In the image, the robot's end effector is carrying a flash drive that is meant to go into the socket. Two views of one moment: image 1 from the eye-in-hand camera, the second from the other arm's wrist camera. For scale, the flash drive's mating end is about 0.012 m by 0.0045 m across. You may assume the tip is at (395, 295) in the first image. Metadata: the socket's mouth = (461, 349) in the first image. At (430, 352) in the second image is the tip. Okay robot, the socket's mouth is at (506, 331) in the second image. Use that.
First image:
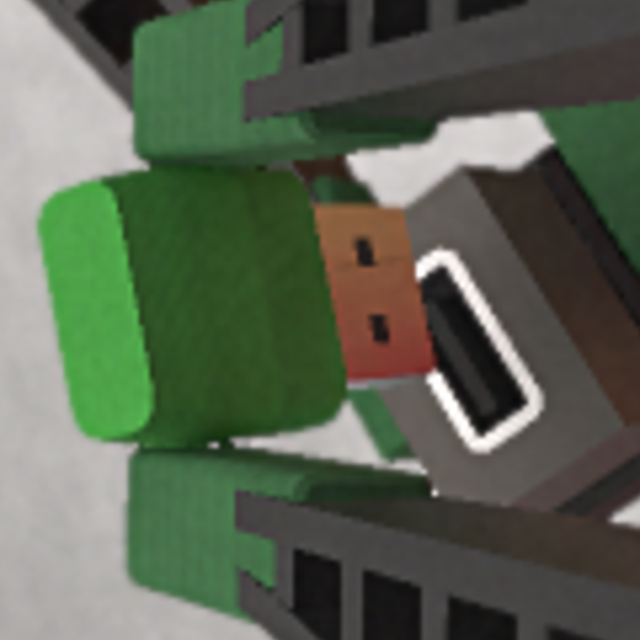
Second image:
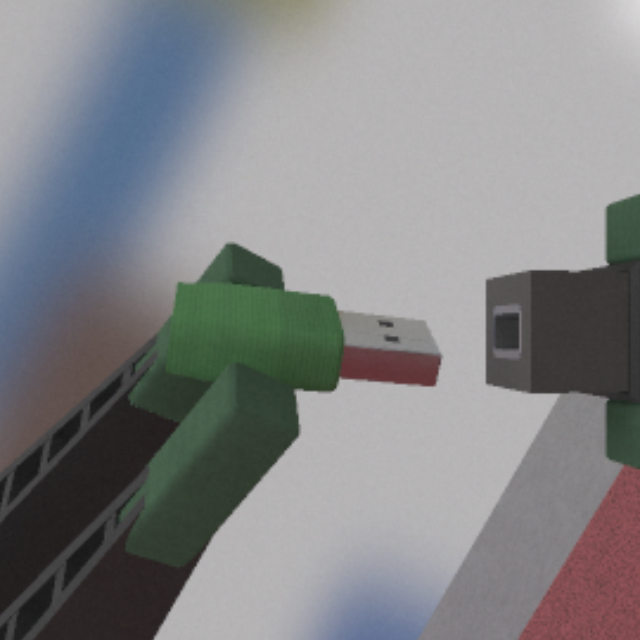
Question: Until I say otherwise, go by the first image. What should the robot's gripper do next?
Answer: Swing the flash drive's rear end 7° towards the camera, pivoting on its tip. Roll it 21° counterclockwise, as seen from its rear end. Shift the flash drive 4 mm down in the image and 1 mm away from the camera. Then guide it straight in.
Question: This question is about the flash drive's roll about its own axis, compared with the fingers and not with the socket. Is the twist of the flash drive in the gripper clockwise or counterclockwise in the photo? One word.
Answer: counterclockwise
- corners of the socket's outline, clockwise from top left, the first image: (394, 298), (443, 260), (531, 403), (479, 439)
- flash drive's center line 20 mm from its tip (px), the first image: (208, 304)
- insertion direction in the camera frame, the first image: [0.59, -0.02, 0.81]
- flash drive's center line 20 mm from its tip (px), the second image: (266, 335)
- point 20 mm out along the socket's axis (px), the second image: (354, 331)
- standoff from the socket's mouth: 11 mm
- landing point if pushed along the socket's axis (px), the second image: (512, 352)
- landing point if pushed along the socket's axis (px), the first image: (467, 294)
